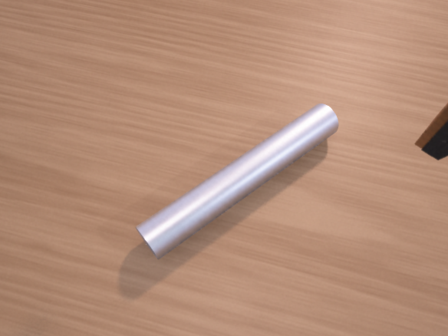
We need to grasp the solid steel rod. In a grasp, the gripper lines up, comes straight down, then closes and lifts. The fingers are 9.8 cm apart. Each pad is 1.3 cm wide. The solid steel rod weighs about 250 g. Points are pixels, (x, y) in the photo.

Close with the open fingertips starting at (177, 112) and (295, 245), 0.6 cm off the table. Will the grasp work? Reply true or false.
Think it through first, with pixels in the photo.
Way in: clear.
The fingers overlap it by 1.2 cm from their tips.
Width at the pads: 1.8 cm
Once gripped, the pads press on it head-on.
Weight: about 250 g
Center of mass: (243, 175), 0.3 cm horizontally from the middle of where it's gripped
The pads can hold that.
Answer: true
